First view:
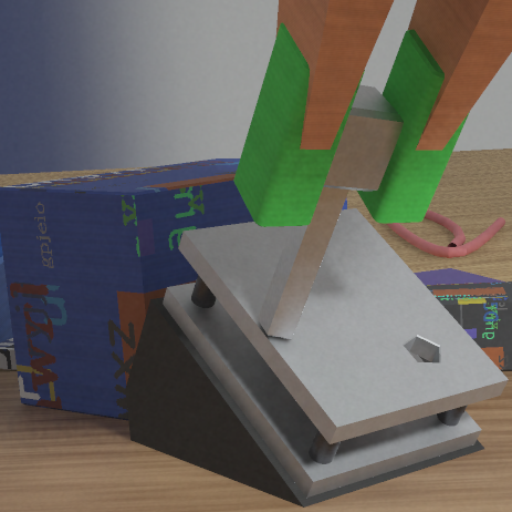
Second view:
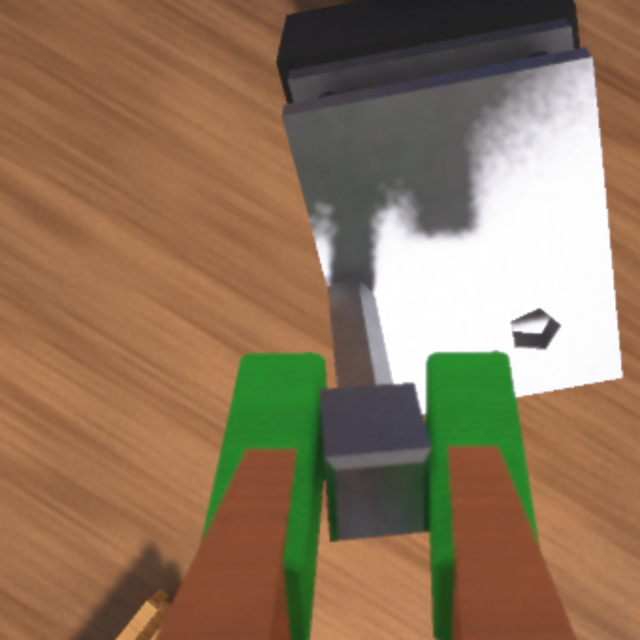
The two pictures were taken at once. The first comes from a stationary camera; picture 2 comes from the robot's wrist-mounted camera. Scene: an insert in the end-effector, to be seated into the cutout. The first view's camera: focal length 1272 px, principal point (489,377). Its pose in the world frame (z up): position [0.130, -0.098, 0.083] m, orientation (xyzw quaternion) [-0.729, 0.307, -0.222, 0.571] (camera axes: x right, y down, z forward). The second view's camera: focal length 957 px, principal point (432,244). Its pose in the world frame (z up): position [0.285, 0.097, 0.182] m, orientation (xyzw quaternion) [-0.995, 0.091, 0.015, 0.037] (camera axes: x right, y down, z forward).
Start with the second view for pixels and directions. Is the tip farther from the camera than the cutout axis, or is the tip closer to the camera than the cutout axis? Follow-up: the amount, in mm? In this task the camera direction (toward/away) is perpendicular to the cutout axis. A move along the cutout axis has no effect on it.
closer, 12 mm
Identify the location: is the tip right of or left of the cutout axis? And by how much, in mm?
left, 29 mm
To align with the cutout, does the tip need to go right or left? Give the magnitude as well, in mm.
right, 29 mm
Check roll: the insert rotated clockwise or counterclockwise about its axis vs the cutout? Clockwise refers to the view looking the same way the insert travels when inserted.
clockwise
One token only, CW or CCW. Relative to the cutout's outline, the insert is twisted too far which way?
CW
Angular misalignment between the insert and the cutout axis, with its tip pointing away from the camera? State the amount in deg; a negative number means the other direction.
5
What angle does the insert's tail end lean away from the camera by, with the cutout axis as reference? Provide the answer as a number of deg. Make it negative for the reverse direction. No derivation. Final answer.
-5
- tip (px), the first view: (277,328)
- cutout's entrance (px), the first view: (423,349)
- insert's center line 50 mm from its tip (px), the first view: (364,97)
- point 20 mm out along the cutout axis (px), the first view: (458,274)
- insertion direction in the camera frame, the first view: [-0.37, 0.71, 0.60]
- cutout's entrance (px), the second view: (534,330)
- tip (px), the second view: (349,297)
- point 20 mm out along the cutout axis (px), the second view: (557,408)
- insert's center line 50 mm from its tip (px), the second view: (380,501)
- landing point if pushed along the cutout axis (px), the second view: (349,295)
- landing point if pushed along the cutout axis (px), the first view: (276,330)
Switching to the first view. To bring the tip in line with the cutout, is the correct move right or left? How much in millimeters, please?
right, 28 mm
